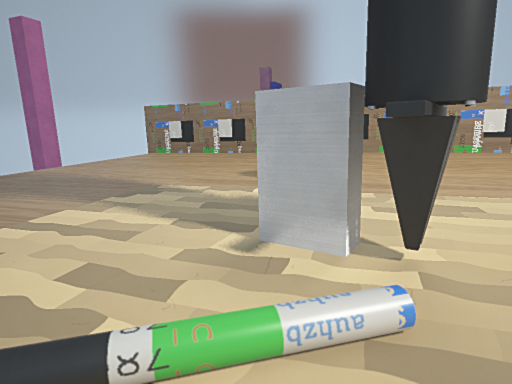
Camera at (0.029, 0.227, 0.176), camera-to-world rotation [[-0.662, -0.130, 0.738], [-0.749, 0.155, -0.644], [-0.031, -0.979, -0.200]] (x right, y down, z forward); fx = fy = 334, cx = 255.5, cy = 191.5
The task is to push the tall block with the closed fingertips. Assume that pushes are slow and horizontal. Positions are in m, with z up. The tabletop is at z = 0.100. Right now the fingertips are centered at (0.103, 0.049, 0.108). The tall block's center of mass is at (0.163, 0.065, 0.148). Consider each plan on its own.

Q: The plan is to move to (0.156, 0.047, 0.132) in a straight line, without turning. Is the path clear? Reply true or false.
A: false

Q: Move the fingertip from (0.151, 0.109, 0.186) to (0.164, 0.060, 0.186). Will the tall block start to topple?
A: Yes

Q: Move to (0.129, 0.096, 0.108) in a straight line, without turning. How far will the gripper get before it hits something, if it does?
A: About 0.010 m

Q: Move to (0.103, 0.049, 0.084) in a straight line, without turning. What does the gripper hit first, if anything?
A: The table
